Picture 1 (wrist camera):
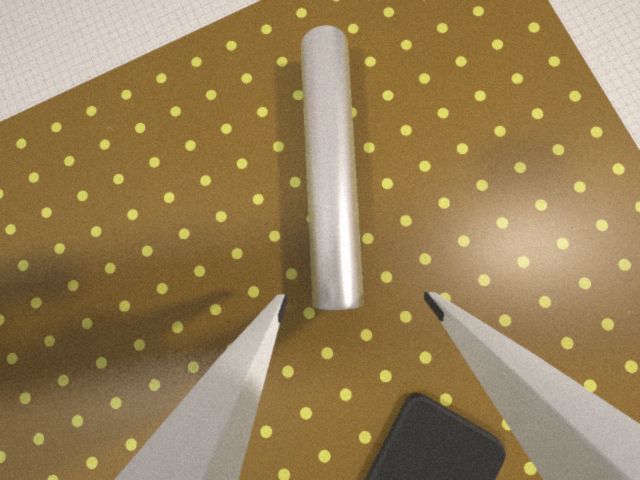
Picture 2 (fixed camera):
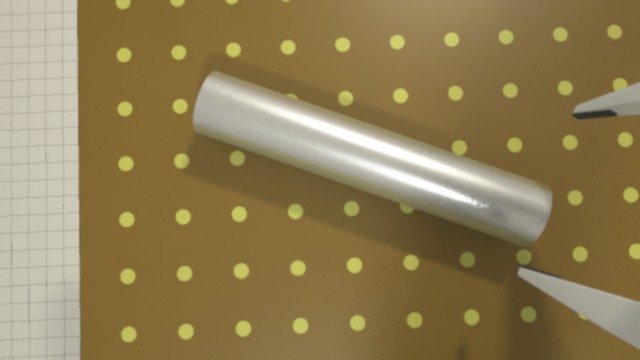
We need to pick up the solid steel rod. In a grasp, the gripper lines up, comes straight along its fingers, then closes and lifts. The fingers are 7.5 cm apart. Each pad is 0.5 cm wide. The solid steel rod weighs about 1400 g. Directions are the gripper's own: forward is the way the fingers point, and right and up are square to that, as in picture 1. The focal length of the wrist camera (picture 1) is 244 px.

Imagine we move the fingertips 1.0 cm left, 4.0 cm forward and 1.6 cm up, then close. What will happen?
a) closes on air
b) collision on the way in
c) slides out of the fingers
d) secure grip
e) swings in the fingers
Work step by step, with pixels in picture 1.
Open fingertips: (281, 248) and (389, 246)
Their height above the table: 1.8 cm
Way in: clear.
The fingers overlap it by 1.8 cm from their tips.
Width at the pads: 3.4 cm
Once gripped, the pads press on it about 5° from head-on.
Weight: about 1400 g
Center of mass: (330, 170)
That's more twist than the pads can resist.
Answer: e

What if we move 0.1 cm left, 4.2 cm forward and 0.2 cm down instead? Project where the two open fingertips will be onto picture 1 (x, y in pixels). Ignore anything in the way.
(295, 270) and (399, 268)
